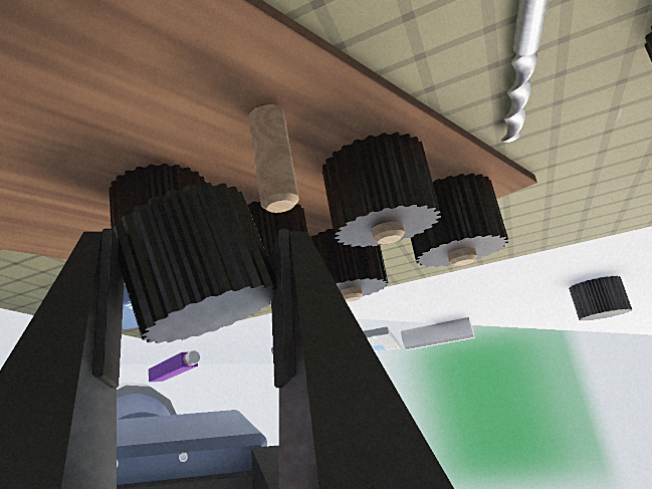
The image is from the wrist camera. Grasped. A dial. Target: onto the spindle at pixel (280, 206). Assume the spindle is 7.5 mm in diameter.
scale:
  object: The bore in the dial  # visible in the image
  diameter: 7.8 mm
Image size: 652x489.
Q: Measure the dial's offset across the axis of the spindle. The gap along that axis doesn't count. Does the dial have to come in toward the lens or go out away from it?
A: out

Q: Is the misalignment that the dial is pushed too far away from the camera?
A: No

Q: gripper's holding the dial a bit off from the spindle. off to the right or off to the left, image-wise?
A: to the left

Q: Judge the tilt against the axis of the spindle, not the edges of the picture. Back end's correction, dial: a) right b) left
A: b
